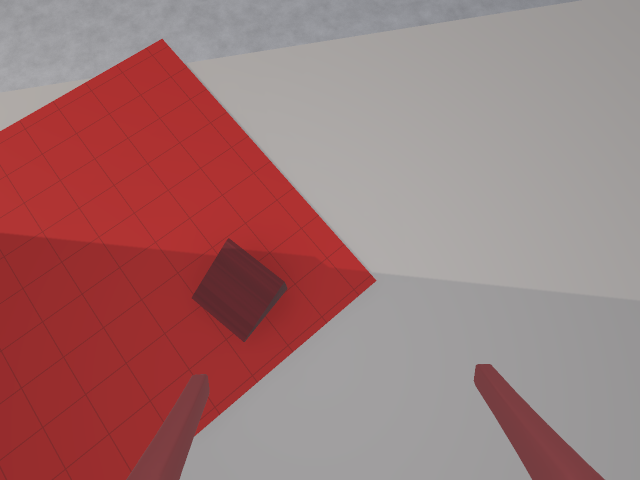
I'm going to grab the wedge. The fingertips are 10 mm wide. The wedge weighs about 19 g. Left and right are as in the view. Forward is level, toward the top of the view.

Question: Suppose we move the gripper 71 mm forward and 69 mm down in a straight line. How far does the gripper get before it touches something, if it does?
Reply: About 77 mm
